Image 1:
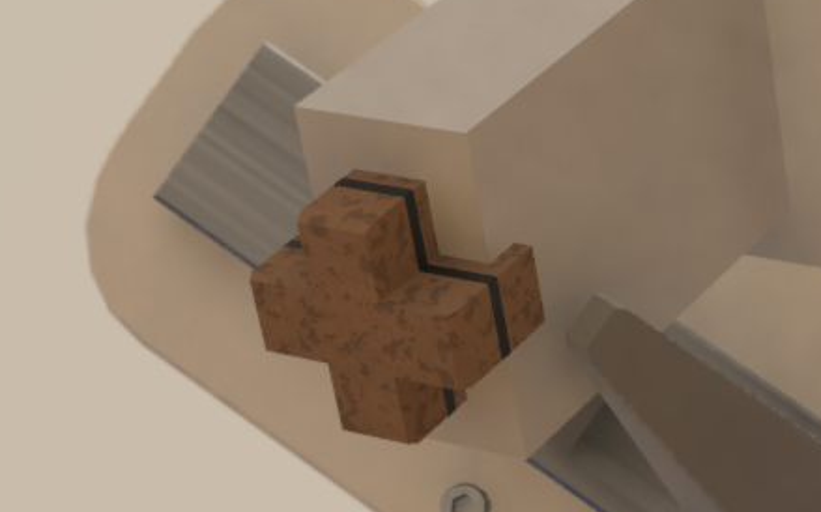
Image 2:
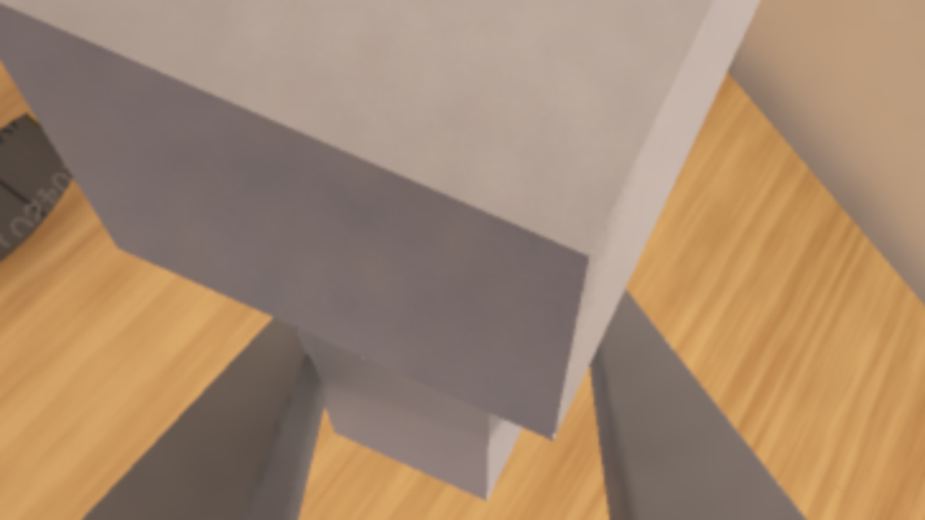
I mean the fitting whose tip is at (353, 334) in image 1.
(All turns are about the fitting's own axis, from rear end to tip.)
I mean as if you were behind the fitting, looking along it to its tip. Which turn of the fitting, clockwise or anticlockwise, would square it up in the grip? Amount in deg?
Anticlockwise, 26 degrees
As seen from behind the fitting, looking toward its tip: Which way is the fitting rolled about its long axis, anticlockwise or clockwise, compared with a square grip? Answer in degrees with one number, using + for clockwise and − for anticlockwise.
26
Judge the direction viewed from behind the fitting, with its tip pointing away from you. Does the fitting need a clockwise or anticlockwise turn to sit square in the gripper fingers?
Anticlockwise
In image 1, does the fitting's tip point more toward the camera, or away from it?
Toward
